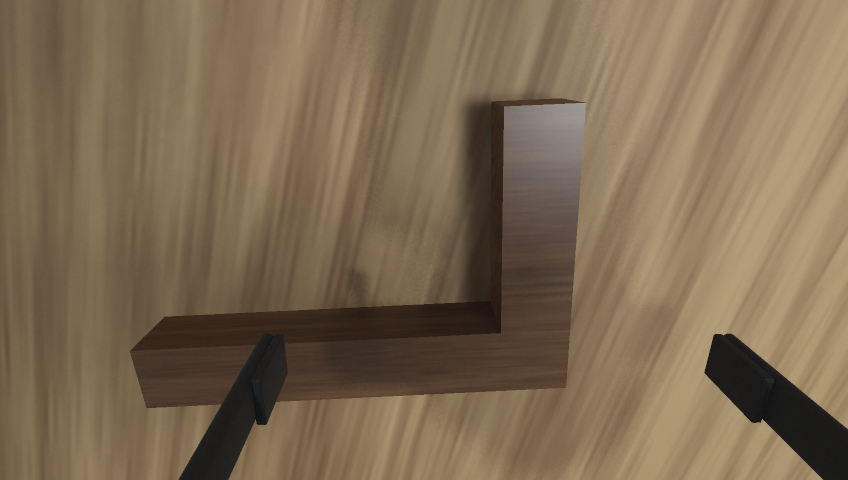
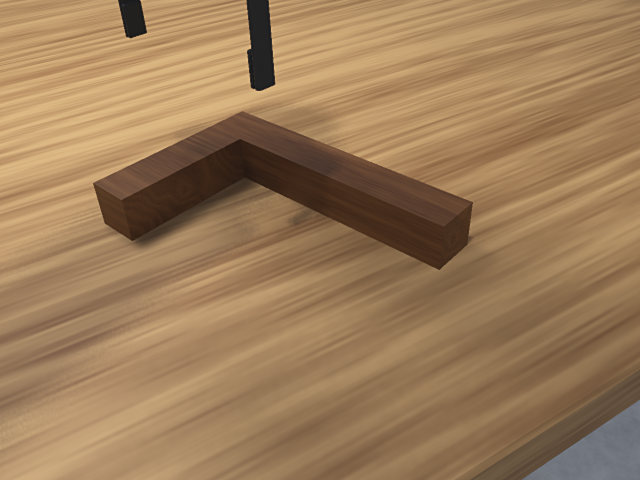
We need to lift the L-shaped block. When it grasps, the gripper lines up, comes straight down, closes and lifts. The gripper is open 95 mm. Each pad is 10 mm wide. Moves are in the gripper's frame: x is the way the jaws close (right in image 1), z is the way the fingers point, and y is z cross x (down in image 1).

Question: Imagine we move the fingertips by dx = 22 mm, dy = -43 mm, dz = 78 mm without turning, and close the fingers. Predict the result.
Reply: It's held firmly, and lifts cleanly.

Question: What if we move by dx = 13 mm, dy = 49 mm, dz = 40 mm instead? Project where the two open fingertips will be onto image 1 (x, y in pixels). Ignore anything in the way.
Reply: (367, 410) and (646, 409)

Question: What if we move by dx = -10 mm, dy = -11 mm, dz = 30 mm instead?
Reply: (274, 258) and (617, 259)

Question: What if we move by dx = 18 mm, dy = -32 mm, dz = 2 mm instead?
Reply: (365, 211) and (819, 214)
